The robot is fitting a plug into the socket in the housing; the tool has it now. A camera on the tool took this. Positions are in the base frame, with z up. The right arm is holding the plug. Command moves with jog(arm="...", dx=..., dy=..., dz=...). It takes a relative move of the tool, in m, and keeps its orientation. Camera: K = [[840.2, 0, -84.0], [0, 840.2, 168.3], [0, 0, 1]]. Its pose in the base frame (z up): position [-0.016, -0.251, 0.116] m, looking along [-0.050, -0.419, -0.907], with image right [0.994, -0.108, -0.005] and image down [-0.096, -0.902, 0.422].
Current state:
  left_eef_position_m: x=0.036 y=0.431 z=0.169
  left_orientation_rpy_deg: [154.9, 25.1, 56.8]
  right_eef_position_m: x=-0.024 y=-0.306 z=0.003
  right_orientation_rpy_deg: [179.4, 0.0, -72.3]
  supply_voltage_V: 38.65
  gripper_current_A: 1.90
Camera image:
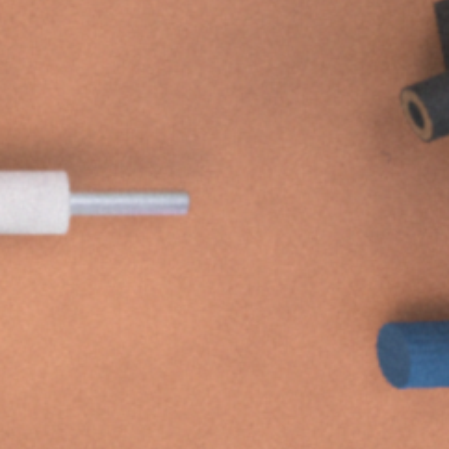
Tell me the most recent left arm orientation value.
[154.9, 25.1, 56.8]
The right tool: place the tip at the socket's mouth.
jog(arm="right", dx=0.030, dy=0.011, dz=0.002)
